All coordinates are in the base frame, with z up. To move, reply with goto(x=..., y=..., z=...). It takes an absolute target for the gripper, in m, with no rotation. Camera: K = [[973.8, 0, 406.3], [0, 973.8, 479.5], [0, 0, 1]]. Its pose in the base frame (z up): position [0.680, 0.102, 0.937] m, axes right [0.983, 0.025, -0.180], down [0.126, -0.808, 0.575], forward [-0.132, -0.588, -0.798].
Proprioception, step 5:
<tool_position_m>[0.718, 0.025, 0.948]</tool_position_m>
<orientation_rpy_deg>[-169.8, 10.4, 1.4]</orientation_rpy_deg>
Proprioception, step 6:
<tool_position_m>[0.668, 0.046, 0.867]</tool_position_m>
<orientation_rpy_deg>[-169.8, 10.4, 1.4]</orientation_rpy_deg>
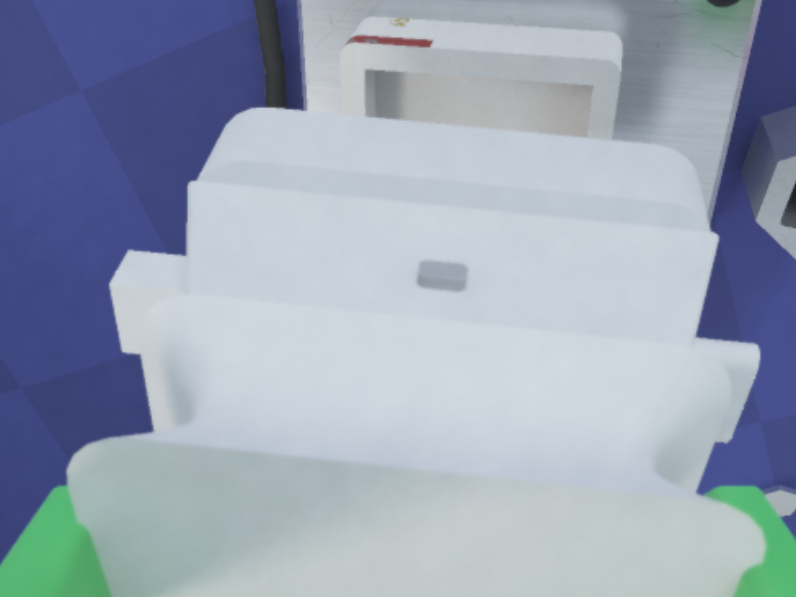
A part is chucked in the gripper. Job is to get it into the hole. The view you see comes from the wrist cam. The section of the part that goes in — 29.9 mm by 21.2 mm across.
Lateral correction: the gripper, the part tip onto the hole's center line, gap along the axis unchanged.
goto(x=0.668, y=0.044, z=0.867)
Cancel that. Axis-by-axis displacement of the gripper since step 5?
[-0.050, 0.021, -0.081]
